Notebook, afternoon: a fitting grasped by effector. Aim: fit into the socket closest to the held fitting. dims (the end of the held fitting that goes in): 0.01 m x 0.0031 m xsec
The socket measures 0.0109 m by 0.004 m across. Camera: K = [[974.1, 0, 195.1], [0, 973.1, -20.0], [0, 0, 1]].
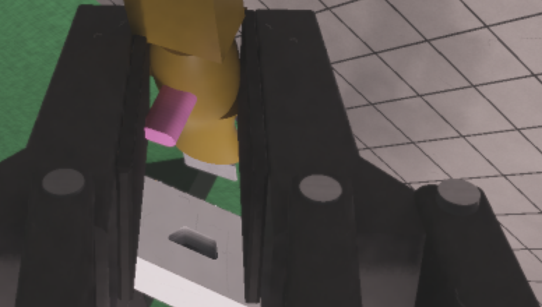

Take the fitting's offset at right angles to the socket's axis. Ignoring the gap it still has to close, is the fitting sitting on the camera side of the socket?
No
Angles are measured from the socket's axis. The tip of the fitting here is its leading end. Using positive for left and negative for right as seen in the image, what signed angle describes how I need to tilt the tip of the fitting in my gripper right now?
4.8°
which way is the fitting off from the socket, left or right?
right
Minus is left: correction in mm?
-4 mm
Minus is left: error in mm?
4 mm
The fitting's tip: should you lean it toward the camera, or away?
away
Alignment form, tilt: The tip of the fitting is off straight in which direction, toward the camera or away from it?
The tip is off straight by 2.1° toward the camera.
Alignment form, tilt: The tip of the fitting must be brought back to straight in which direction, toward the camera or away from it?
The tip must be brought back 2.1° away from the camera.
